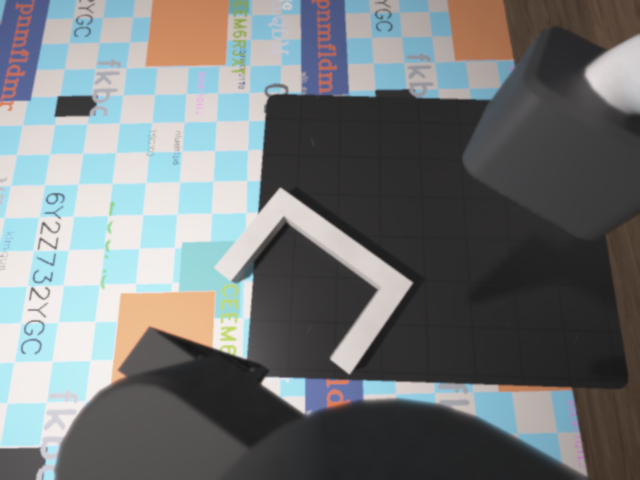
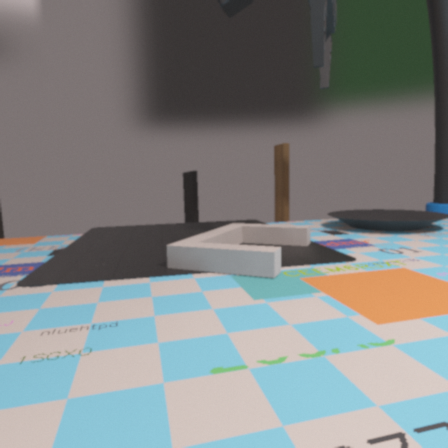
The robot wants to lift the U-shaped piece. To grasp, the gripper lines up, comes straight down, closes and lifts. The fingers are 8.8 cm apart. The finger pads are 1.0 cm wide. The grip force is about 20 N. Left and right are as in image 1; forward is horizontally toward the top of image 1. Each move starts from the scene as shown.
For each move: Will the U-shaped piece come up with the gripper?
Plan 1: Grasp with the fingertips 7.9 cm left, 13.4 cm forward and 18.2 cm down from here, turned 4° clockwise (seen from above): Yes.
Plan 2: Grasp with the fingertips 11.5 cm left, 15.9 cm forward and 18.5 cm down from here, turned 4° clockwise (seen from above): No.
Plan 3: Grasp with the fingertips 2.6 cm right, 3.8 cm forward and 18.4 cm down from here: Yes.
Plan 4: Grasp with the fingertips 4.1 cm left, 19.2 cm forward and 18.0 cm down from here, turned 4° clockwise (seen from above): No.
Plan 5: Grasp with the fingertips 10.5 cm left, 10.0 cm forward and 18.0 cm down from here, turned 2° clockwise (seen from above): Yes.
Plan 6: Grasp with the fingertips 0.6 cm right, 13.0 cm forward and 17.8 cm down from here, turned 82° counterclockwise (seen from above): Yes.
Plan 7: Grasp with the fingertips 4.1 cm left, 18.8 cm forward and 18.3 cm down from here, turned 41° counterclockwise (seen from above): No.
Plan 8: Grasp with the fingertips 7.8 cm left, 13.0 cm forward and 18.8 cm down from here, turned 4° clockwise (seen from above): Yes.
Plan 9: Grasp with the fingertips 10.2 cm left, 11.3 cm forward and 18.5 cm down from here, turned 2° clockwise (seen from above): Yes.
